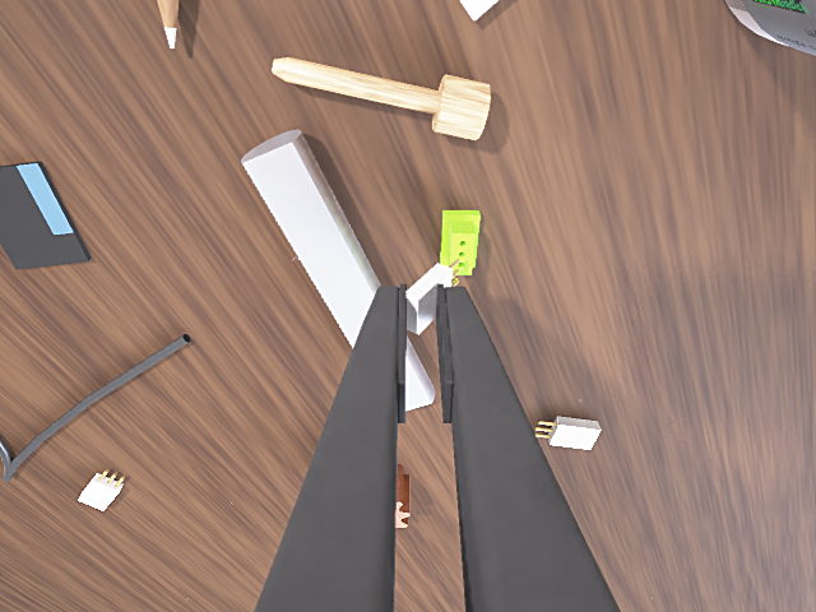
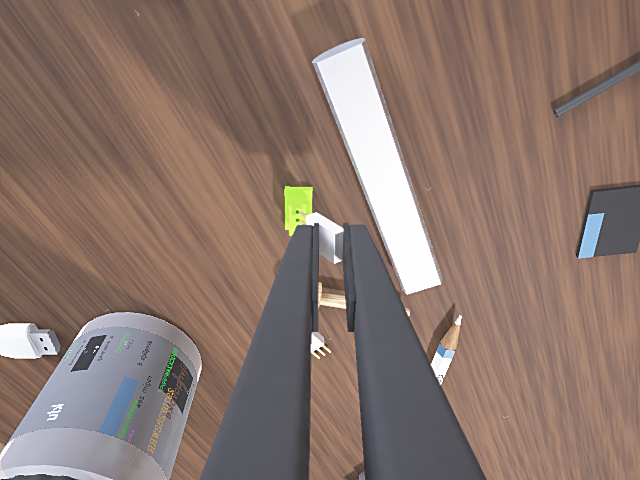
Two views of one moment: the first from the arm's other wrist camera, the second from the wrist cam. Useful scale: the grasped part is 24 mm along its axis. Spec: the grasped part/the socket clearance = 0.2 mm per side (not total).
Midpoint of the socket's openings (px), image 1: (461, 254)
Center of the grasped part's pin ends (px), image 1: (457, 270)
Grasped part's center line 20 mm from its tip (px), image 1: (419, 307)
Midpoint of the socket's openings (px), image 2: (297, 220)
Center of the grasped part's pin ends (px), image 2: (300, 221)
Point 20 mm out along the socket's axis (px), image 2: (295, 249)
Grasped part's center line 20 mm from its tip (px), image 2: (332, 242)
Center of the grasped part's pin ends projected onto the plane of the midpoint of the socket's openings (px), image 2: (301, 215)
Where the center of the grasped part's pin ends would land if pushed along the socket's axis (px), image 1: (456, 261)
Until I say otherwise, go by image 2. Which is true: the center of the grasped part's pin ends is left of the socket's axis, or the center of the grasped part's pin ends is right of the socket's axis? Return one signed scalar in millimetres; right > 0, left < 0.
+1.2
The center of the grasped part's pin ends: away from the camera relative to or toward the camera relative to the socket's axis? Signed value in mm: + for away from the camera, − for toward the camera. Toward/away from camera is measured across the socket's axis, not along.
-2.5
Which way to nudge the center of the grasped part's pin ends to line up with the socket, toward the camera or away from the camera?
Away
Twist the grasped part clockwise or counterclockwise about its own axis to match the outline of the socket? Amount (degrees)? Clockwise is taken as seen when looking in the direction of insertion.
Clockwise, 1 degree
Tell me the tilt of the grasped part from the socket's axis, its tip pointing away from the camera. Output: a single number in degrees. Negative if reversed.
+8
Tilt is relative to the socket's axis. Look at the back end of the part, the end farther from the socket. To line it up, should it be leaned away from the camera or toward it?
Away
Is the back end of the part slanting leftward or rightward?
It slants rightward.
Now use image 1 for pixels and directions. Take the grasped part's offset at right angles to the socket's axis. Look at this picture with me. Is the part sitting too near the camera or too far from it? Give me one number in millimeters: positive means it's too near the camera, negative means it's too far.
-2.1 mm
